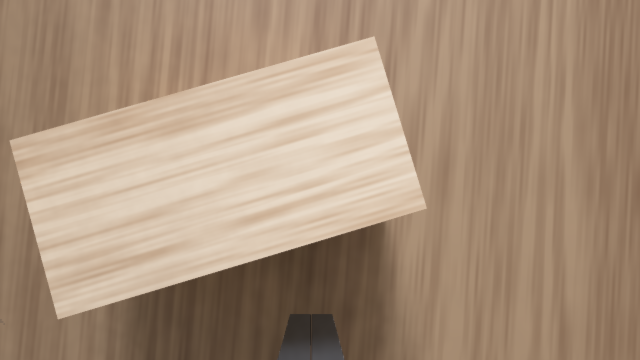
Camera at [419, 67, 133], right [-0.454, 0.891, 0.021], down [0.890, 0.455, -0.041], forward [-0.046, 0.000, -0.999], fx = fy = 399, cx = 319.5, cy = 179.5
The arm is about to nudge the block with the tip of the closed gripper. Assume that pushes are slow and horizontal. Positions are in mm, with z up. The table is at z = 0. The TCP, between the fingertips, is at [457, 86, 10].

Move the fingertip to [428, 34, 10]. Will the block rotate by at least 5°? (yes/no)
yes
